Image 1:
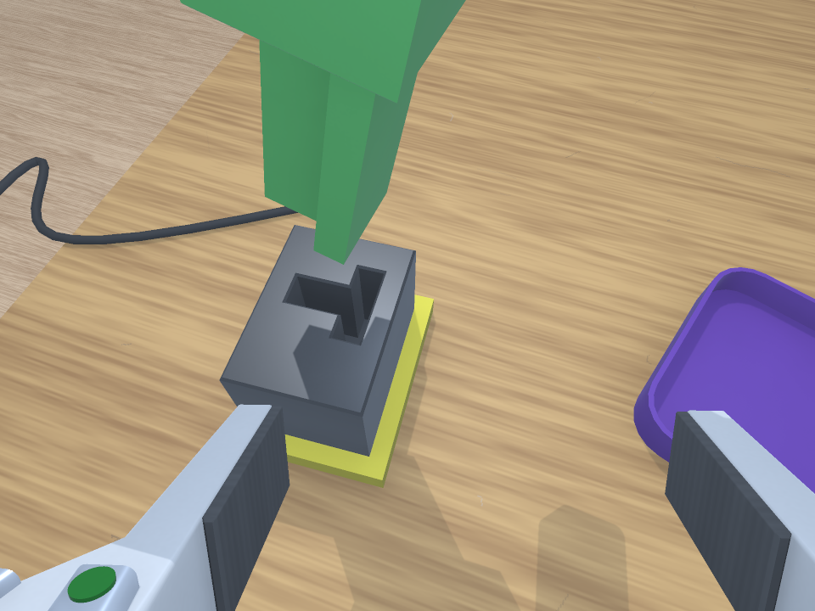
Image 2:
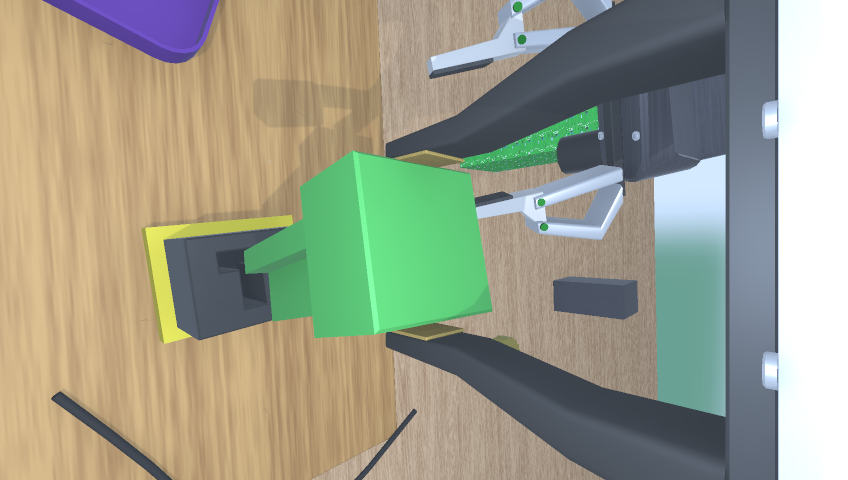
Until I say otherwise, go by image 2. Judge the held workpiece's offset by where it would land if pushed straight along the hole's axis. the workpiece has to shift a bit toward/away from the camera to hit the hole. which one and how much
away, 4.6 mm

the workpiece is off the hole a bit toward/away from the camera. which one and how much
toward, 4.6 mm

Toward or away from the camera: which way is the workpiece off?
Toward the camera

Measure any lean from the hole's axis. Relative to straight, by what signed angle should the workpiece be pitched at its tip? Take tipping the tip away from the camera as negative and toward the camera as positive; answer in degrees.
+4°

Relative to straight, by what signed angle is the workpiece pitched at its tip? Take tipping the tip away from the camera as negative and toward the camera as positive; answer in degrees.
-4°

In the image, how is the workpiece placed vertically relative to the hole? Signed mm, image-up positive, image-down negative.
-1.7 mm

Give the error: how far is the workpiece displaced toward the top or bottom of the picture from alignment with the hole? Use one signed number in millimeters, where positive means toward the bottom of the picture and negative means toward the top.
+1.7 mm

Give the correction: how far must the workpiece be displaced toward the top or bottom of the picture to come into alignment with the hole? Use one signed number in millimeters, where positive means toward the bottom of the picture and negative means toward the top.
-1.7 mm

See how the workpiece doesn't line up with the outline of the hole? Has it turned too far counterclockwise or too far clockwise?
clockwise

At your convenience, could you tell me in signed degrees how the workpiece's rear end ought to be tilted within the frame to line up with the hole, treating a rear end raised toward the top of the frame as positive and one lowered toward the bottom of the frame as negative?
-11°
